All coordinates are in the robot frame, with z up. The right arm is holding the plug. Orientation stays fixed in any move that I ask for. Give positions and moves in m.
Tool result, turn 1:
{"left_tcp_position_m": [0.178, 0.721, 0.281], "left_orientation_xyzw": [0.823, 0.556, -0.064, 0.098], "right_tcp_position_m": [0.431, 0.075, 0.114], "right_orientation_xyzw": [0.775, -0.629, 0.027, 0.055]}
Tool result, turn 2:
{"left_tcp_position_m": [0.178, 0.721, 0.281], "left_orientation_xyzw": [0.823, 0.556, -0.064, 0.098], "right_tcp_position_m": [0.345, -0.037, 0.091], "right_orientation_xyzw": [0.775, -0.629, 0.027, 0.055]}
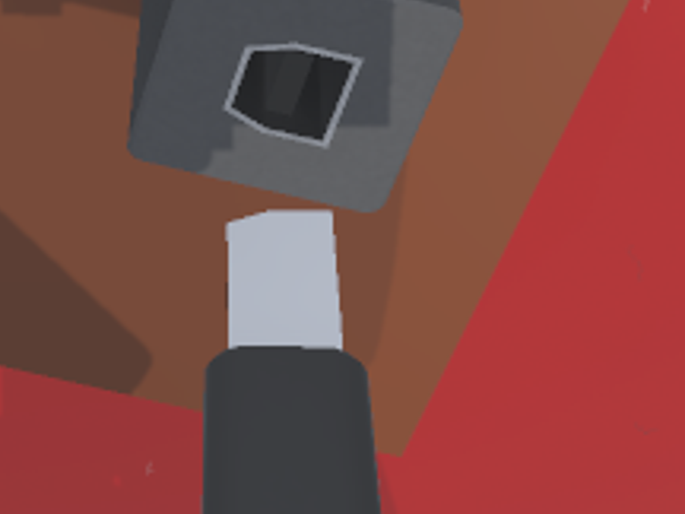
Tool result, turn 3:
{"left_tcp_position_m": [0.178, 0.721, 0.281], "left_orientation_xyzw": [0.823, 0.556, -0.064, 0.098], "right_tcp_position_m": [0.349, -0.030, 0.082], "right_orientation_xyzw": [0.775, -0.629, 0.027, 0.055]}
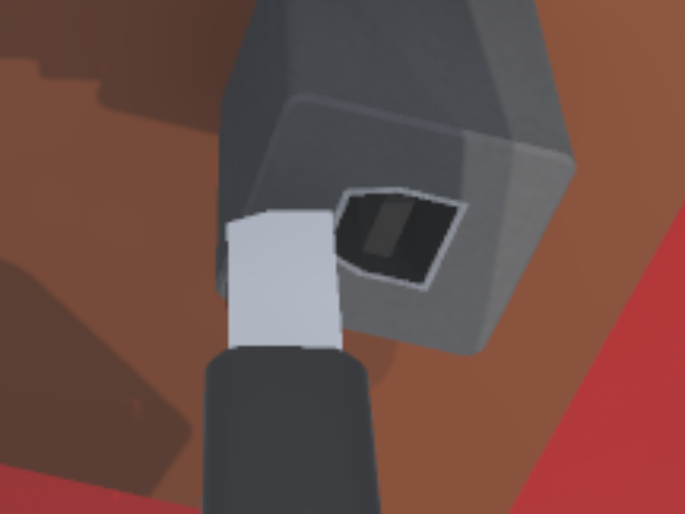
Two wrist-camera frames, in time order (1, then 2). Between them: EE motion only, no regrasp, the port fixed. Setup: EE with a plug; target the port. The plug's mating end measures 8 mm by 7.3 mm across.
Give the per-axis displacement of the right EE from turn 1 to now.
[-0.082, -0.105, -0.032]
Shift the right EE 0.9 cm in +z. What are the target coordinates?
[0.349, -0.030, 0.091]
